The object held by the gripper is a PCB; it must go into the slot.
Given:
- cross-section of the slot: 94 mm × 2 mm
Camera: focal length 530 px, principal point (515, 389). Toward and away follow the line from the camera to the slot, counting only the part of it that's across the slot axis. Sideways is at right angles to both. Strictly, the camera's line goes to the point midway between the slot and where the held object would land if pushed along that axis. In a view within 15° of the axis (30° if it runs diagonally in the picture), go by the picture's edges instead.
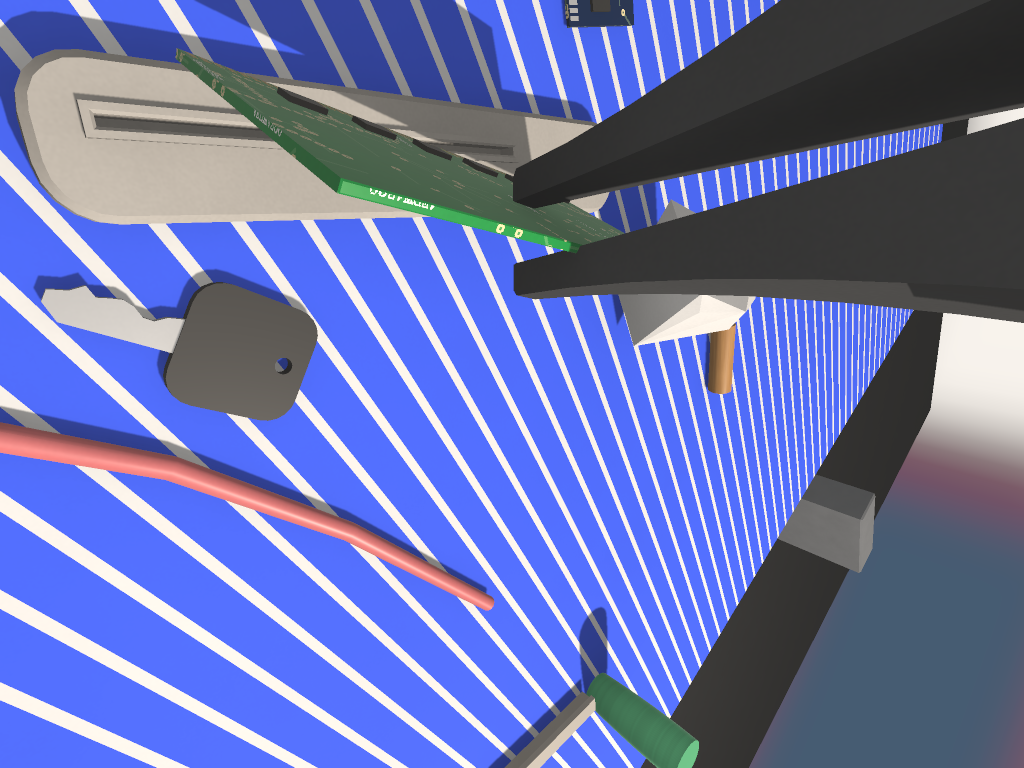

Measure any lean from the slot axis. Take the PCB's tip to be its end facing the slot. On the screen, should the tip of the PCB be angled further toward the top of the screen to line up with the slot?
No

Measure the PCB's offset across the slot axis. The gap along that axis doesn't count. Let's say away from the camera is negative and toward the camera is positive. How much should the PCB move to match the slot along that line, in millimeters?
+10 mm

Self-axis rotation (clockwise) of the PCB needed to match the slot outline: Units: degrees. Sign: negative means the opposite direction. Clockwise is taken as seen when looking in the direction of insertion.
-13

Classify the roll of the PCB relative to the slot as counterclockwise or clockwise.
clockwise
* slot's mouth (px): (357, 139)
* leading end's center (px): (411, 141)
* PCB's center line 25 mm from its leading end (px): (475, 180)
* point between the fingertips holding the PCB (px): (520, 236)
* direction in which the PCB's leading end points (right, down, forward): [-0.63, -0.57, 0.53]
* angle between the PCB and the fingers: 35 degrees
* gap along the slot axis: 6 mm
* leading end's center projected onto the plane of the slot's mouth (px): (398, 143)
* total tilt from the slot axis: 22 degrees
